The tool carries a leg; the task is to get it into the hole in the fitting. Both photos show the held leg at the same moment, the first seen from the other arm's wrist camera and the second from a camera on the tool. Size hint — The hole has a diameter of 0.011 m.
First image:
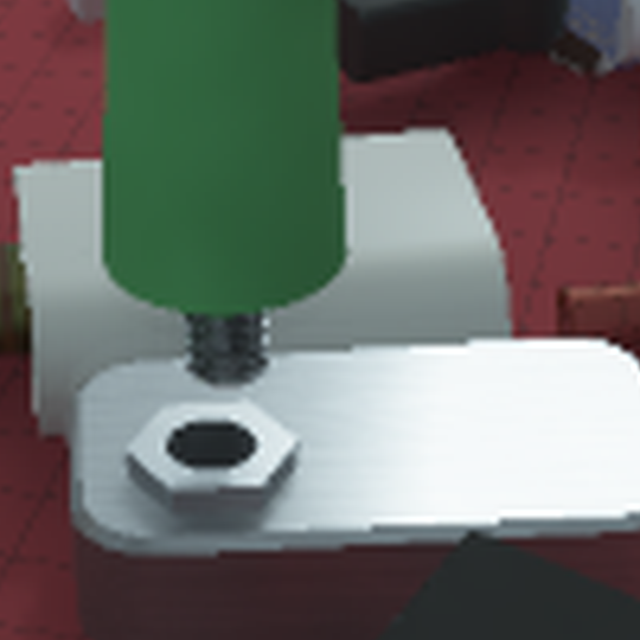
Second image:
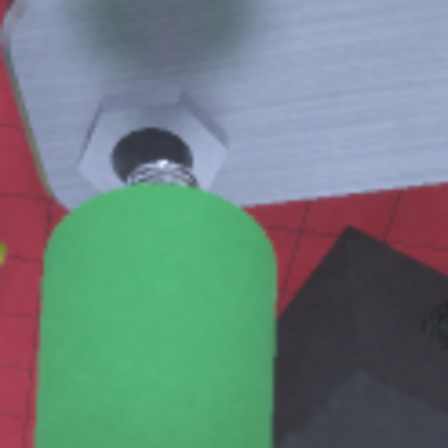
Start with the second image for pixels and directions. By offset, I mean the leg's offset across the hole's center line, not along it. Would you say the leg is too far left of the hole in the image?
No
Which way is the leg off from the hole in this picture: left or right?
right
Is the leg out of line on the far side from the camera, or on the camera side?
On the camera side, 2.8 mm.
